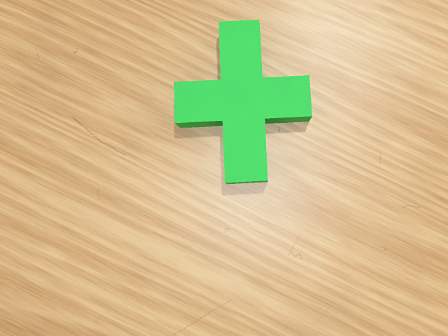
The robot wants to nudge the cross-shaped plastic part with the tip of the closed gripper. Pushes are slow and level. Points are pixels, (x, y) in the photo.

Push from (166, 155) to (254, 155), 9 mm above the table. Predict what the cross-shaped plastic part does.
It slides, and turns counterclockwise by about 25° (seen from above).
